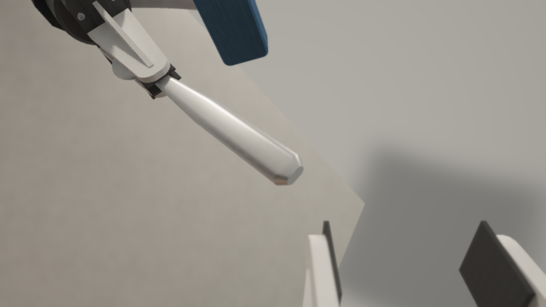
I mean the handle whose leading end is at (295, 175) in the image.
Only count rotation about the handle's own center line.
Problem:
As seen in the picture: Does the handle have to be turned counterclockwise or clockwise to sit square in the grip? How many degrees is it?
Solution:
Clockwise, 7°
